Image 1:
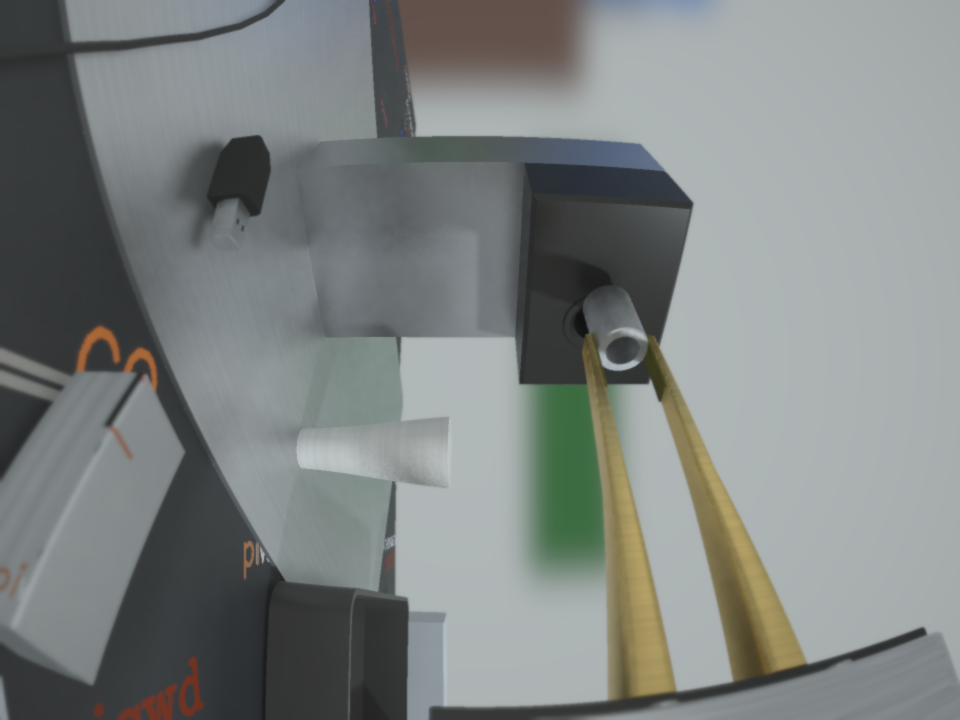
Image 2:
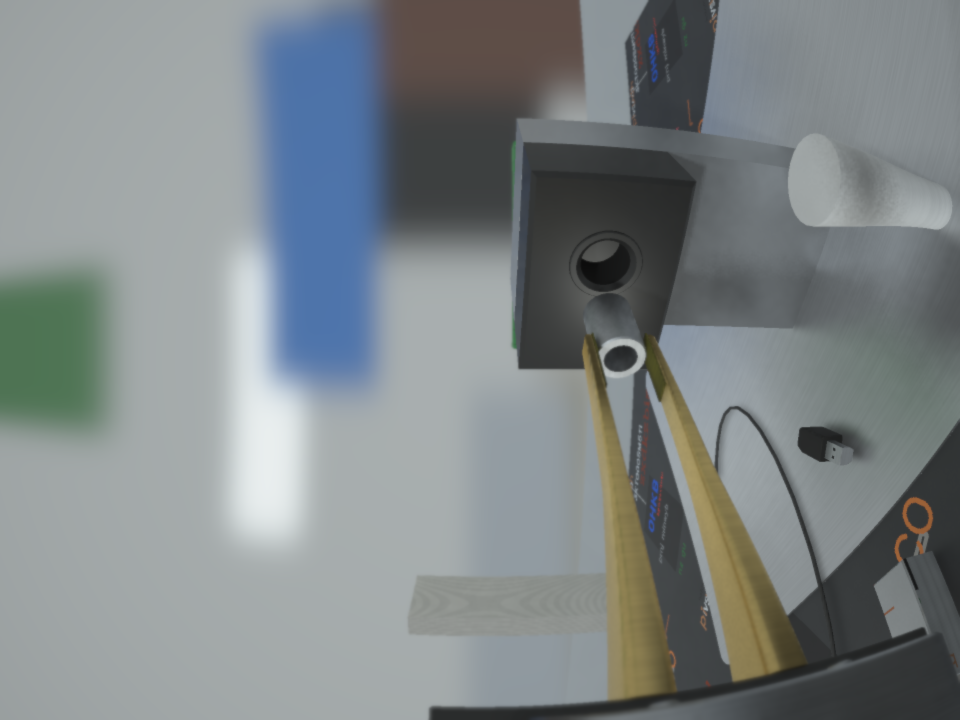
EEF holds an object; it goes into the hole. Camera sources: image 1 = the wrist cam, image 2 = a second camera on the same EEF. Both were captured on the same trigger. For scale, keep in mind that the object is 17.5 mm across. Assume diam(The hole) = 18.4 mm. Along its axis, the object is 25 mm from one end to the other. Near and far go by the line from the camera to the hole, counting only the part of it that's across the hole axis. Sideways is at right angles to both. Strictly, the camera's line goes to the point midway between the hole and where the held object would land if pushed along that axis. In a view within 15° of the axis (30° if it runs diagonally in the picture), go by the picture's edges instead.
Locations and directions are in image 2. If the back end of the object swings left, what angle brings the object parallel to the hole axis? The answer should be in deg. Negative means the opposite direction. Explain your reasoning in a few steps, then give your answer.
Leading end at (606, 313)
20 mm back along its center line: (617, 348)
If it were straight, that would be at (618, 348)
The difference has a component of 0.6 px left
At about 3.02 px/mm, that's 0.6 / 3.02 = 0.2 mm
Its back end leans asin(0.2 / 20) = 1° that way, so its leading end points right
Answer: -1

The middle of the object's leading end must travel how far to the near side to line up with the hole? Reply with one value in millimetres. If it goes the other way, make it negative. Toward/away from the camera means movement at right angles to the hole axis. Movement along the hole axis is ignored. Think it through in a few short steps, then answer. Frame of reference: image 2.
Image 2: leading end at (606, 313), hole at (606, 265)
Image 1: leading end at (607, 306), hole at (598, 324)
Let g be the gap along the axis, d the offset away from image 2's camera, and s the offset to the right in image 2
s ≈ -5.7 mm
In image 2 it looks 15.8 mm out along the axis: 0.54 g + 0.84 d + 0.02 s = 15.8
In image 1 it looks -5.4 mm out along the axis: 0.61 g - 0.79 d + 0.05 s = -5.4
Solving: g = 8.8 mm, d = 13.3 mm
Answer: 13.3
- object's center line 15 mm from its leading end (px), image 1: (616, 331)
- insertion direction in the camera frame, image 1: [0.00, -0.64, 0.77]
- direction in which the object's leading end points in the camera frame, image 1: [-0.01, -0.64, 0.77]
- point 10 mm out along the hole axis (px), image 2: (612, 280)
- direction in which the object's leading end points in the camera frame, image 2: [0.01, -0.65, 0.76]
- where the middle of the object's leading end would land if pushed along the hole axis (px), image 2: (602, 299)
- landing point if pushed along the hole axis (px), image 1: (602, 292)

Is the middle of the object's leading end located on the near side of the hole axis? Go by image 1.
yes

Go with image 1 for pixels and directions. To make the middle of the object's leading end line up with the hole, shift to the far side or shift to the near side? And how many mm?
13.5 mm to the far side
